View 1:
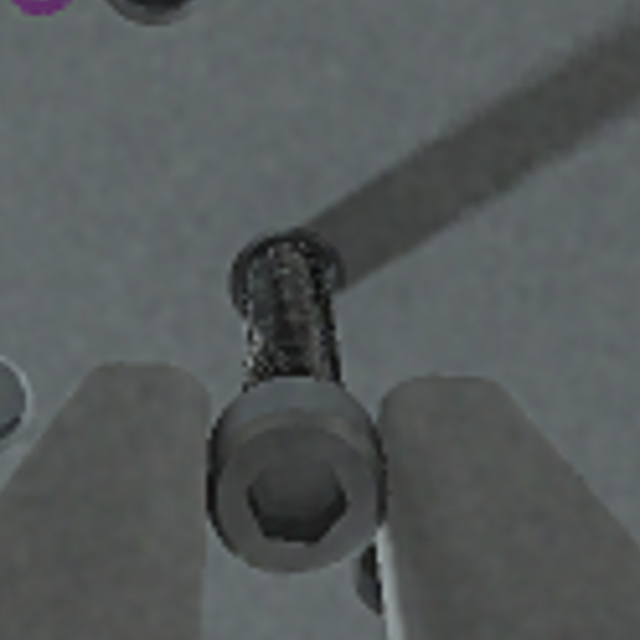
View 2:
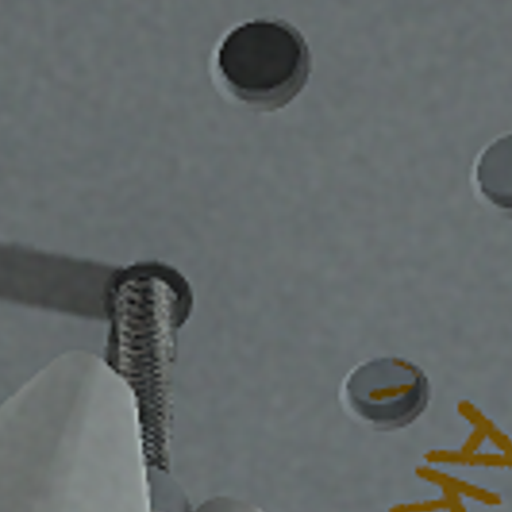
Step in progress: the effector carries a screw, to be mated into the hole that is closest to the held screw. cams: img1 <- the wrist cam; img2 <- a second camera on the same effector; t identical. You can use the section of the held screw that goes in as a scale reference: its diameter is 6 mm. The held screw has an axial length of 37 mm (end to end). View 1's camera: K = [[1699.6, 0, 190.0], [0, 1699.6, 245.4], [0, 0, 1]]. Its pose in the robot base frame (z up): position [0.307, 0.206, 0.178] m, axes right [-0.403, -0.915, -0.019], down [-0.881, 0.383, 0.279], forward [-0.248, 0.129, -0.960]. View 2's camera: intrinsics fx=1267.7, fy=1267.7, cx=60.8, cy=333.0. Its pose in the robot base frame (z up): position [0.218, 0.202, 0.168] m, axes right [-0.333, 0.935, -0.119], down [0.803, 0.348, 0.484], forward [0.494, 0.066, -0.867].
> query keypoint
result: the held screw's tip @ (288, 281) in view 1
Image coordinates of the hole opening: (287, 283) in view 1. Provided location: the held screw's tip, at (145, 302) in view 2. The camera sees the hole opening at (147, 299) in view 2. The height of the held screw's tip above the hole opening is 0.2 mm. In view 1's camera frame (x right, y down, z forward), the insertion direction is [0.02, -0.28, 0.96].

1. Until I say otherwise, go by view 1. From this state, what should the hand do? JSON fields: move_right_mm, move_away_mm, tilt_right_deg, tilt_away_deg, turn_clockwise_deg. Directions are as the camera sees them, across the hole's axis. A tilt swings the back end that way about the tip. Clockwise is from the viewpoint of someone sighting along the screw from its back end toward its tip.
{"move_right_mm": 0.0, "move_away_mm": 0.2, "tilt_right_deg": 1, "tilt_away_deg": 0, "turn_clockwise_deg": 0}
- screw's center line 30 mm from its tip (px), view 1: (294, 446)
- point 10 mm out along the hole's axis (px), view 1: (293, 329)
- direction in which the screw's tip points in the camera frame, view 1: [0.04, -0.28, 0.96]
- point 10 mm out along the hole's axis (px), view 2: (140, 353)
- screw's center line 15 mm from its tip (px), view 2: (137, 388)
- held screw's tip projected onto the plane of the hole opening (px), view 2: (145, 301)
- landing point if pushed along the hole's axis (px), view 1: (288, 280)

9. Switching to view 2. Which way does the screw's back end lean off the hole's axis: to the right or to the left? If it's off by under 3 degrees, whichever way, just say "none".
none
